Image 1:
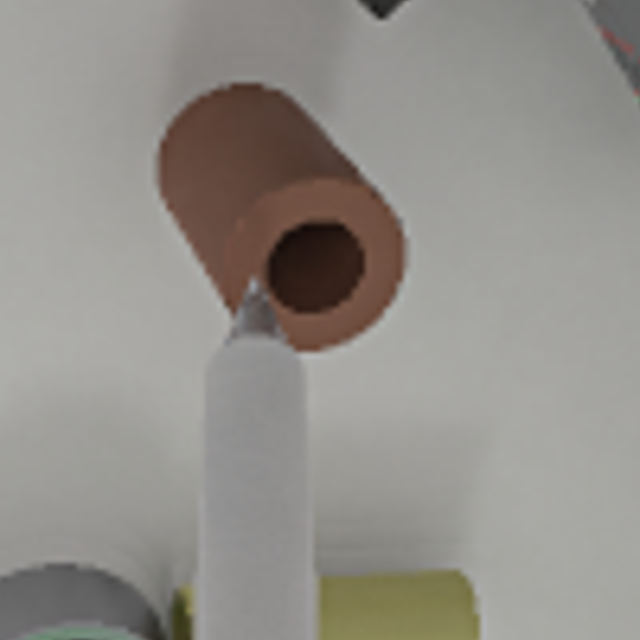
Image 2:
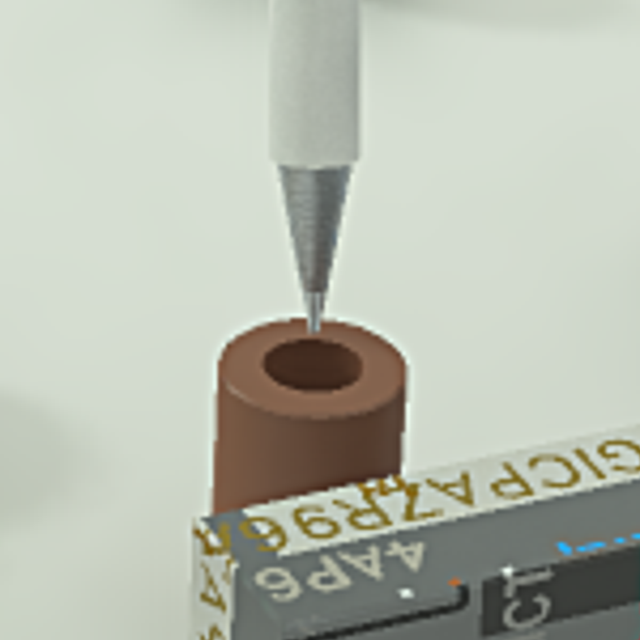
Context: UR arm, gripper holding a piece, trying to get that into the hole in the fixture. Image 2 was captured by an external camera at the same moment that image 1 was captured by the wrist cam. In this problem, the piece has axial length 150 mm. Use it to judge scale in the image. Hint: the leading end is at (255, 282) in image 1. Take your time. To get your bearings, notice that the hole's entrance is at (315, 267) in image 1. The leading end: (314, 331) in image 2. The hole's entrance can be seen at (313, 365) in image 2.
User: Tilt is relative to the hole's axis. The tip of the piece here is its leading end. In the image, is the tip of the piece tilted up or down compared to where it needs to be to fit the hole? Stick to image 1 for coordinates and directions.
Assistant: up
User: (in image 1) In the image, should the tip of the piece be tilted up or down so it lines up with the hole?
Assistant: down
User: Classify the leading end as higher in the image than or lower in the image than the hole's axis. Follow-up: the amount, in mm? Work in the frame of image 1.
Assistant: 1.0 mm lower
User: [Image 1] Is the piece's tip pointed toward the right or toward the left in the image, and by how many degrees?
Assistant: Toward the right, 15°
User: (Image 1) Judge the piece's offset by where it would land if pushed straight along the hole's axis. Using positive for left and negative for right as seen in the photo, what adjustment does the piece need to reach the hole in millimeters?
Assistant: -7.6 mm
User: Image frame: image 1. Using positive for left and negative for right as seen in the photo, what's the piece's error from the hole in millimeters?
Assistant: +7.6 mm
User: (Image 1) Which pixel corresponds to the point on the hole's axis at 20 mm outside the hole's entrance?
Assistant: (366, 336)
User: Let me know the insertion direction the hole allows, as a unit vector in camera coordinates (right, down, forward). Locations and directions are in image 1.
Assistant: [-0.25, -0.59, 0.77]
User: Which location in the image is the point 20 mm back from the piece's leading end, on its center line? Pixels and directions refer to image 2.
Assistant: (314, 176)
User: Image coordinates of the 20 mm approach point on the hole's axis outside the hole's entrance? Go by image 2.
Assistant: (320, 226)
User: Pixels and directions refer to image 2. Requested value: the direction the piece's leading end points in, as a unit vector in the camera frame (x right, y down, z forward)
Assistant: [0.00, 0.94, 0.33]
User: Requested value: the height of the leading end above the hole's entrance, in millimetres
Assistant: 0.3
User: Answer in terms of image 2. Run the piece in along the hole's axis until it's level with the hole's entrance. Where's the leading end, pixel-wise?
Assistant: (314, 333)
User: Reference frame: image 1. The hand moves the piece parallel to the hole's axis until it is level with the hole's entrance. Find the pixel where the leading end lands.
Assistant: (255, 281)
